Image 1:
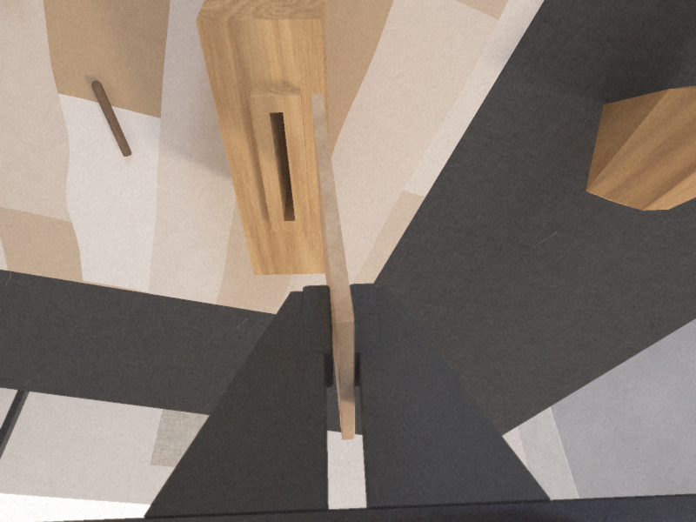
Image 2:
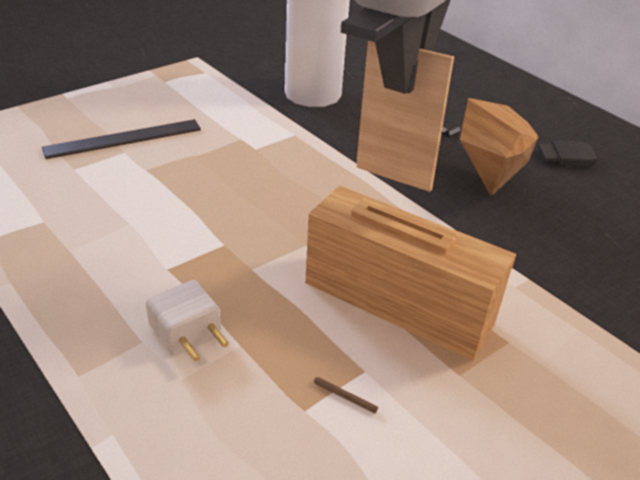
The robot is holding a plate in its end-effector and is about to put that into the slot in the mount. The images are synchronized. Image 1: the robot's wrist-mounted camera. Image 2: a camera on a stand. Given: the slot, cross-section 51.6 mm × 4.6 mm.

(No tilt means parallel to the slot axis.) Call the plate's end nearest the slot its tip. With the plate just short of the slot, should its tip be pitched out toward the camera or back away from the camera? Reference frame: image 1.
Out toward the camera
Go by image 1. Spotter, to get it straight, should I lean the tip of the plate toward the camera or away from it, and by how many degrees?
Toward the camera, 3°
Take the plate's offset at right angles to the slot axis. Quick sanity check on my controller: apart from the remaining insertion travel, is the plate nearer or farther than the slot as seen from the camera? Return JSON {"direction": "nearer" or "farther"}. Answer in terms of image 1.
{"direction": "nearer"}
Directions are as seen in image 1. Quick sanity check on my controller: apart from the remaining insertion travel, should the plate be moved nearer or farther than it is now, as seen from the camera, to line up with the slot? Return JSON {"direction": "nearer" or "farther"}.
{"direction": "farther"}
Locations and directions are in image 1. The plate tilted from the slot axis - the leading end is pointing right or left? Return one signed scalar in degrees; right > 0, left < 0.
-4
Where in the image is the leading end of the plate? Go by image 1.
(320, 164)
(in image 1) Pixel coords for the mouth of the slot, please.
(283, 172)
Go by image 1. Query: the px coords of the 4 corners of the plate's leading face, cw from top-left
(310, 93), (321, 92), (328, 220), (320, 220)
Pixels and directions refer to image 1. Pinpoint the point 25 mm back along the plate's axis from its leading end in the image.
(326, 213)
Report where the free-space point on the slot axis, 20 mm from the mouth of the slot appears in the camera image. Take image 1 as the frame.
(280, 208)
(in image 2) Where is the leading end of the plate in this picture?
(393, 178)
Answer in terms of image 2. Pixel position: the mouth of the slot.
(403, 222)
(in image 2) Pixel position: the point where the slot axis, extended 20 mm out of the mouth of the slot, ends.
(407, 195)
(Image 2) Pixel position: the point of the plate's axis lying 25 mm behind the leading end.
(397, 141)
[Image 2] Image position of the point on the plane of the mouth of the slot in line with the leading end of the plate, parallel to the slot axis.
(390, 200)
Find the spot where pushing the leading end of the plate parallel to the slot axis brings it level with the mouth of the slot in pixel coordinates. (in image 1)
(321, 133)
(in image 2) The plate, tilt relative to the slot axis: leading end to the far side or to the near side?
Near side
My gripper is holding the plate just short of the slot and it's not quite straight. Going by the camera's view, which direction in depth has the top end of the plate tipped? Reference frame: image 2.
Away from the camera
